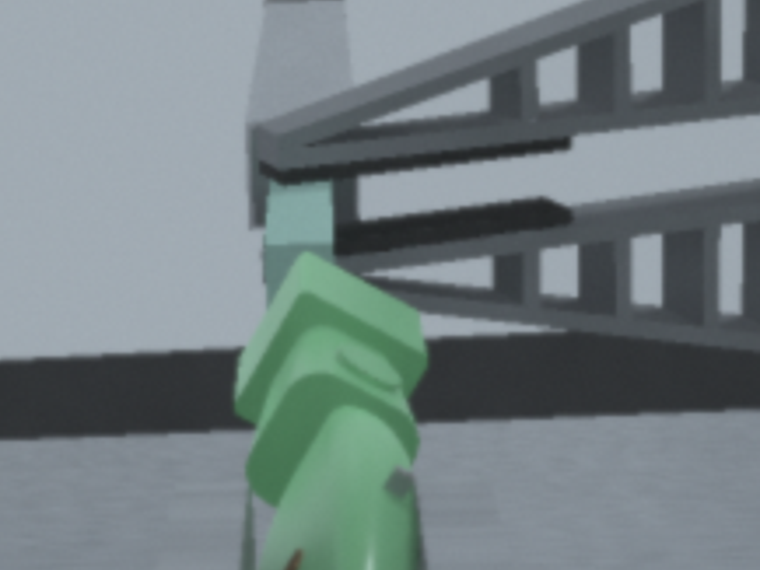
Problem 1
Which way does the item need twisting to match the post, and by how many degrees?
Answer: Counterclockwise, 31°

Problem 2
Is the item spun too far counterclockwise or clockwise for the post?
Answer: Clockwise

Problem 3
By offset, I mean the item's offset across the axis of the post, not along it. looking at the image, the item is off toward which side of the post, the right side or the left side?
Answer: the right side
